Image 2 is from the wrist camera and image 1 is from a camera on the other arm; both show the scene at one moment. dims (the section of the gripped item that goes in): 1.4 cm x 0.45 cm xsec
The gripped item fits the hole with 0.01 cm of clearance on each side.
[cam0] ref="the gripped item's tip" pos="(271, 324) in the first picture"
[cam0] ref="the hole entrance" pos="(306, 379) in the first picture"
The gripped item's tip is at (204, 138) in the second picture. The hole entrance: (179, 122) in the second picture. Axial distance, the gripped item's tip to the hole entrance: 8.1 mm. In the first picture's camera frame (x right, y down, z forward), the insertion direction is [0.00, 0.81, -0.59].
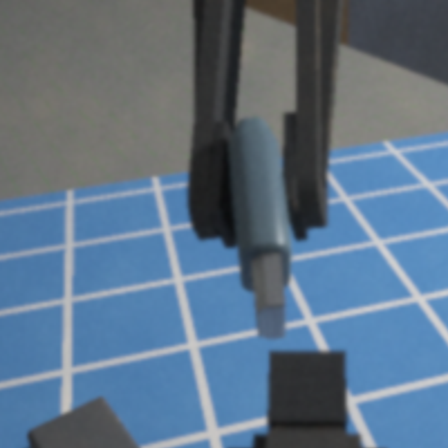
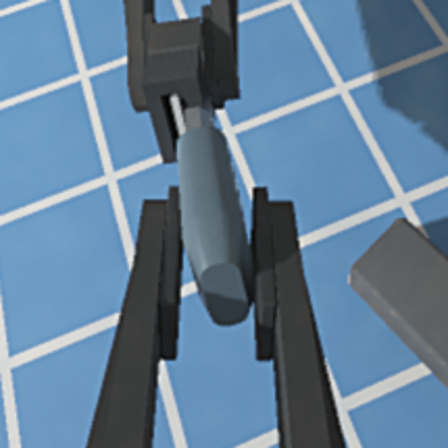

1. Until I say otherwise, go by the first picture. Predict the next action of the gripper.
Tilt the gripped item's tail end 7.0° right and 6.0° away from the camera, pivoting on its leading end. Shift the gripped item 5.6 mm right and 2.0 mm away from the camera. Then push it straight in.
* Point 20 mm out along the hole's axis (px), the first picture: (306, 266)
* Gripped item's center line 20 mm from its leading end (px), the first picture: (259, 213)
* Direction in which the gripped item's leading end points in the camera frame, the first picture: [0.12, 0.86, -0.49]
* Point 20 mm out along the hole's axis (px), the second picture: (172, 199)
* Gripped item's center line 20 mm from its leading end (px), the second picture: (214, 212)
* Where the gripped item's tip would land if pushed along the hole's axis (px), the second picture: (205, 110)
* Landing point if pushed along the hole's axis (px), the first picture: (269, 373)
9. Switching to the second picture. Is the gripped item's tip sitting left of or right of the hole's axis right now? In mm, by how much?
4.9 mm right
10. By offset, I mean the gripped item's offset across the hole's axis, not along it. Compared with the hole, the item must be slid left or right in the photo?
Left
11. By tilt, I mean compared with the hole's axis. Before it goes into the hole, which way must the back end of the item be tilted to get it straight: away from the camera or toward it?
The back end must be tilted 7.6° away from the camera.
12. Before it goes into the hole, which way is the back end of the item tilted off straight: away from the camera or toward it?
The back end is tilted 7.6° toward the camera.
